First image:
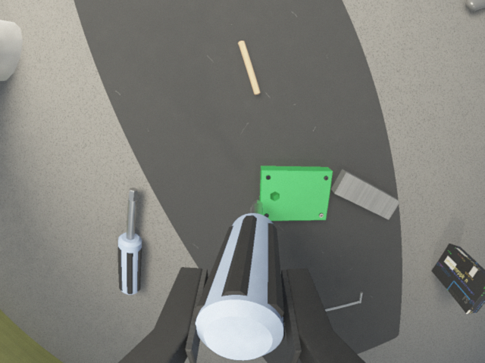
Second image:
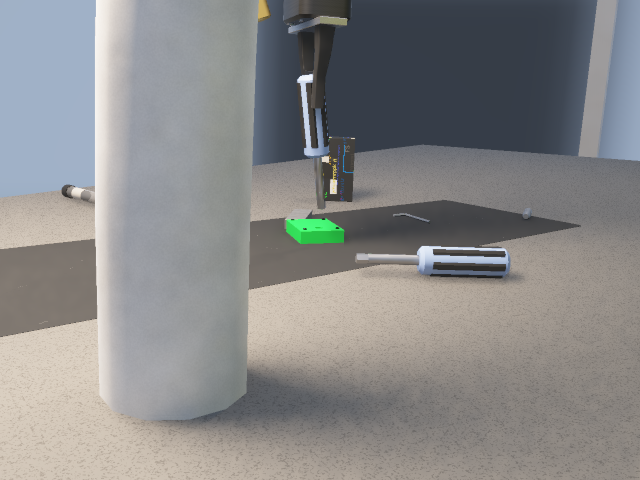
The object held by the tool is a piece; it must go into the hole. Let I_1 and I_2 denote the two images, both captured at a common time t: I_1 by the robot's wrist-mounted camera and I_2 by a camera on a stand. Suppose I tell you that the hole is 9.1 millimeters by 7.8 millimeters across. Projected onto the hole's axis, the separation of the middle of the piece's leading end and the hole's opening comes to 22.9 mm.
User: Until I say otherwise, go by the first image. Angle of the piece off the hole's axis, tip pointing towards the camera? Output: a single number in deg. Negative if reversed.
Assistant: -10
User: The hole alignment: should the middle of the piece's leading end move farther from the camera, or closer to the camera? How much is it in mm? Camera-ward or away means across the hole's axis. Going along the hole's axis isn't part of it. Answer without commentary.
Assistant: Farther, 6 mm
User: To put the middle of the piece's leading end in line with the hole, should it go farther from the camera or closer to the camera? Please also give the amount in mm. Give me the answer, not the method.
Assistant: Farther, 6 mm
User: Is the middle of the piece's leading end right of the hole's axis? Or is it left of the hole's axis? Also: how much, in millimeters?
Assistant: Left, 15 mm
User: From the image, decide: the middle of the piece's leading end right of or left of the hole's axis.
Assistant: Left
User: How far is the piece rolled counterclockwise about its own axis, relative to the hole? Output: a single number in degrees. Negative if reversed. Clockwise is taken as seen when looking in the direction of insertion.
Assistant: 0
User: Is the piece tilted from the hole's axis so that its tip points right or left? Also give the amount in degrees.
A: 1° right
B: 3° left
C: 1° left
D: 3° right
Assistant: D
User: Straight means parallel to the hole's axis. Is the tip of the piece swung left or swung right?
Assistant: It's swung right.
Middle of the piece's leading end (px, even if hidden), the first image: (257, 205)
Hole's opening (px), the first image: (274, 196)
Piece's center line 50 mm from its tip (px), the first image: (253, 230)
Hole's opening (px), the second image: (318, 227)
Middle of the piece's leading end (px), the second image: (321, 208)
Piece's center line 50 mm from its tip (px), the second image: (317, 158)
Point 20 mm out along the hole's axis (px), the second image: (319, 208)
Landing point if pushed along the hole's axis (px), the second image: (320, 231)
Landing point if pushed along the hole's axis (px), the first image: (256, 193)
